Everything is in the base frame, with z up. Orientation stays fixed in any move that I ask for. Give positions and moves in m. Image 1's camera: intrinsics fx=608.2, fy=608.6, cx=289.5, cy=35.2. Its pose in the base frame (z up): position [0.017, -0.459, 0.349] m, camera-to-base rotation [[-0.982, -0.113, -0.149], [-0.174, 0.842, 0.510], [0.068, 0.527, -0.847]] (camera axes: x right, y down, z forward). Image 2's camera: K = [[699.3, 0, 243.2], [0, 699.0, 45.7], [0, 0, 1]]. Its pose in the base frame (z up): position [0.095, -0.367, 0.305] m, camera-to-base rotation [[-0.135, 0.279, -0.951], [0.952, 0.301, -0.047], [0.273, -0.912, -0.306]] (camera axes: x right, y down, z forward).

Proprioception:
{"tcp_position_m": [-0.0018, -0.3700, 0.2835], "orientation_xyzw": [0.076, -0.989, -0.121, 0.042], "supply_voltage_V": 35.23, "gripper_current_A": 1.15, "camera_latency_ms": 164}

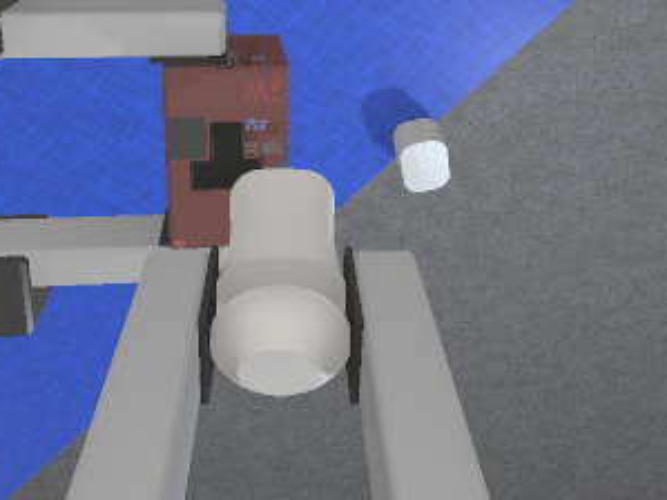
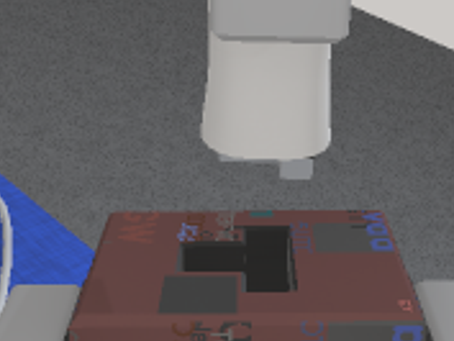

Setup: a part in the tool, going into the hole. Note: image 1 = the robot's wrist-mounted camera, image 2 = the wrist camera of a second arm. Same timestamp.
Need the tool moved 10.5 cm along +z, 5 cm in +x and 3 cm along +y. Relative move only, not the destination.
[0.0500, 0.0300, 0.1050]
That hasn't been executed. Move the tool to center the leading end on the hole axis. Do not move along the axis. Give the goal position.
[0.0101, -0.3726, 0.2827]
